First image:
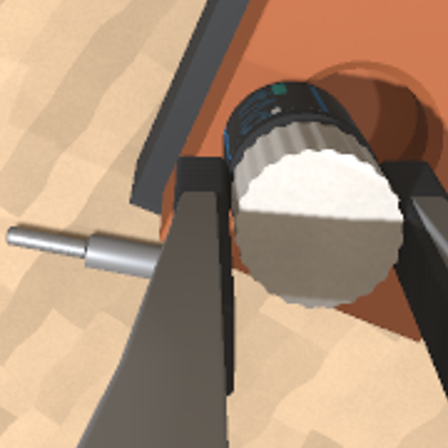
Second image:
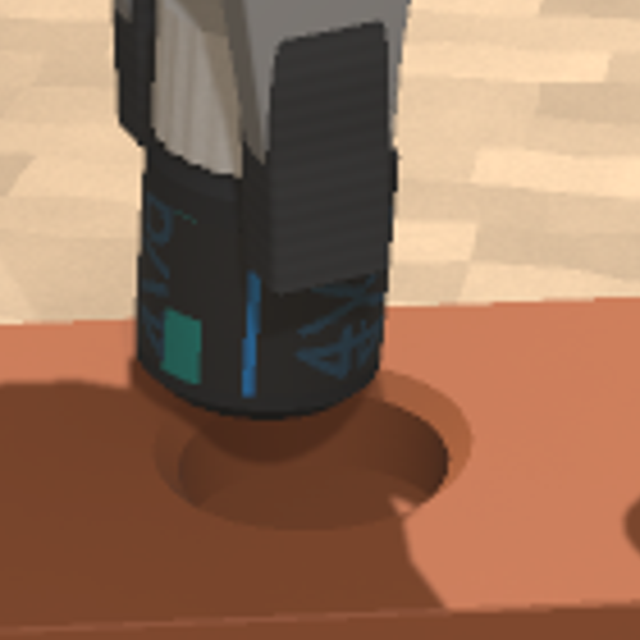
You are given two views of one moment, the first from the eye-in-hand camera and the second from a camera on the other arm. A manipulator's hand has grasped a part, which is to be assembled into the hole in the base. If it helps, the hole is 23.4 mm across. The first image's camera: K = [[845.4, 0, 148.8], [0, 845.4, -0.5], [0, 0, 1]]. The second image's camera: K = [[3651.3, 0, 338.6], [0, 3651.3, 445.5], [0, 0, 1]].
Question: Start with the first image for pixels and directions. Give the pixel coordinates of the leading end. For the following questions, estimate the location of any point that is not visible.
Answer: (288, 142)
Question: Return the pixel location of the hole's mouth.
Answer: (358, 140)
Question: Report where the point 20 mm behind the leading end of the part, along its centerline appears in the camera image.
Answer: (303, 185)
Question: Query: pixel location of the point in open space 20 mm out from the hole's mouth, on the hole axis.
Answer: (383, 197)
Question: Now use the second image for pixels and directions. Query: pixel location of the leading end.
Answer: (256, 370)
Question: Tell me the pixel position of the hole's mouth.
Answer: (312, 443)
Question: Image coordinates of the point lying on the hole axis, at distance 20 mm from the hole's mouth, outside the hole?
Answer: (304, 238)
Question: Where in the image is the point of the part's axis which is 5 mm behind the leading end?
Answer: (260, 320)
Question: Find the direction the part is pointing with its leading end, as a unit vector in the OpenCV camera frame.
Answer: [-0.07, 0.87, 0.49]
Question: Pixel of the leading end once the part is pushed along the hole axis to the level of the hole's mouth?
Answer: (257, 381)
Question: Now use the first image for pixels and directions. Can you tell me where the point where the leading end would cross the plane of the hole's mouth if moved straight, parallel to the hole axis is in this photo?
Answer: (287, 140)
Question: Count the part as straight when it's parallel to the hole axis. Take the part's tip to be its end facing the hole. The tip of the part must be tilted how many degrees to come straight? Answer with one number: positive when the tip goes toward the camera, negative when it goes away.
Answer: +6°
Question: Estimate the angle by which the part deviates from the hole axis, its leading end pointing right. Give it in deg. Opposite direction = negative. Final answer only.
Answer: -3
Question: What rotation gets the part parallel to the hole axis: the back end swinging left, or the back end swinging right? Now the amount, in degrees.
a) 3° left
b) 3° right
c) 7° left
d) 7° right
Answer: a
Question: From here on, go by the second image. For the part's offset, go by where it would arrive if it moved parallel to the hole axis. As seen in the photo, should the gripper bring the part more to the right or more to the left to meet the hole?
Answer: It should bring it more to the right.
